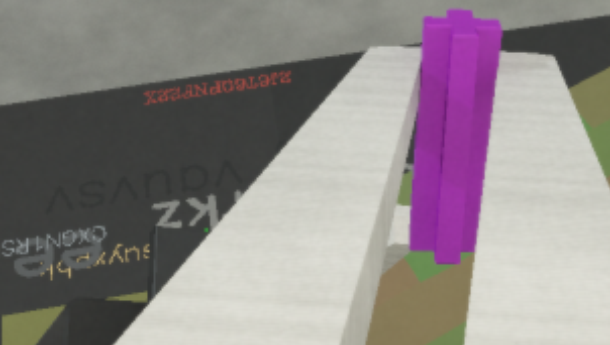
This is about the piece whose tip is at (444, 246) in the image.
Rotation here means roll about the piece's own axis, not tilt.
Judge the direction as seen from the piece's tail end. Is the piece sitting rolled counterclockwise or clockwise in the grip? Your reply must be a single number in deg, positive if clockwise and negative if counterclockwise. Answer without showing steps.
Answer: -9
